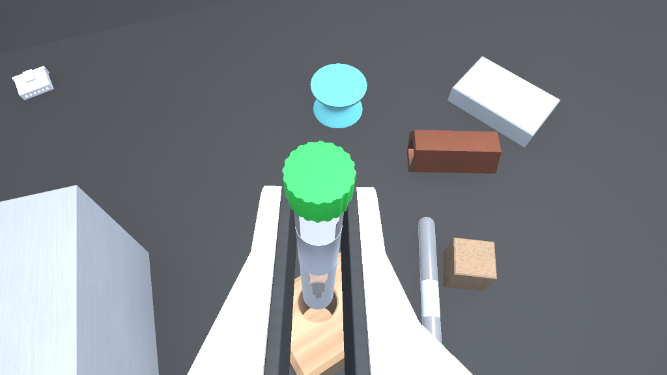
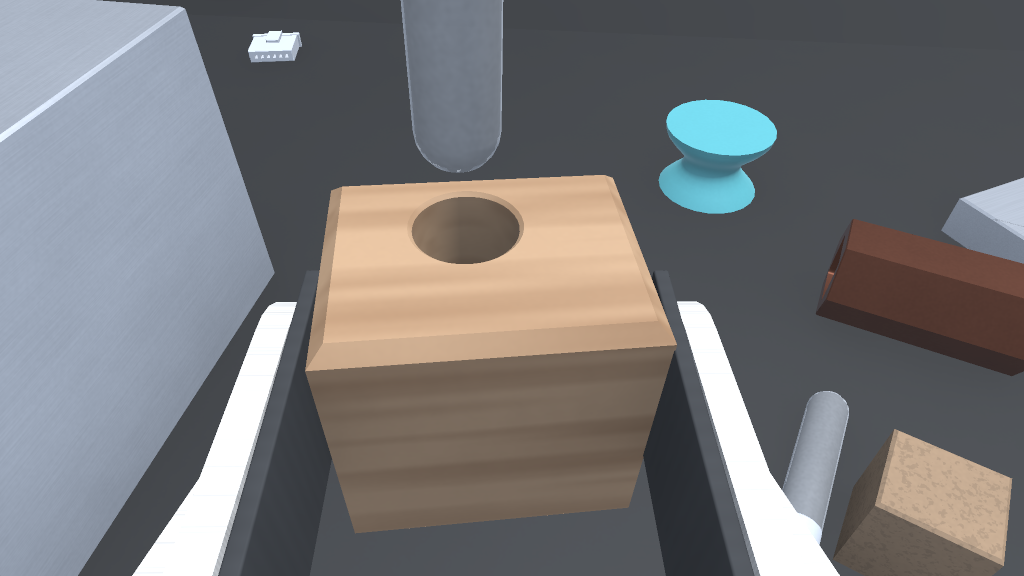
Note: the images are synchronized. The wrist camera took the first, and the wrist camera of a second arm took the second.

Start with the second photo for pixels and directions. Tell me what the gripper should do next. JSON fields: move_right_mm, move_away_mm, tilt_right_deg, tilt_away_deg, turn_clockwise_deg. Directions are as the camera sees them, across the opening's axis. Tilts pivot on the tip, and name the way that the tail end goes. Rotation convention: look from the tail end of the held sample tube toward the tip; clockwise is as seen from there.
{"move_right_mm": 0.5, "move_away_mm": 1.0, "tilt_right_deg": 0, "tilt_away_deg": 0, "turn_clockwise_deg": 0}
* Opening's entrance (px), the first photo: (317, 301)
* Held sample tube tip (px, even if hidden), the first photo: (317, 297)
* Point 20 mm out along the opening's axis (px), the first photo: (317, 282)
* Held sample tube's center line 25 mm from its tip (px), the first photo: (318, 270)
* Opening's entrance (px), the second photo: (465, 225)
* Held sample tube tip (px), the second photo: (458, 165)
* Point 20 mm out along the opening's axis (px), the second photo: (460, 48)
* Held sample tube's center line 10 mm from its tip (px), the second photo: (455, 69)
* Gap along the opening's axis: 8 mm
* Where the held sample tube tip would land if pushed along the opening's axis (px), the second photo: (461, 231)
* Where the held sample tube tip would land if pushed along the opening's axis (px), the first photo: (317, 305)
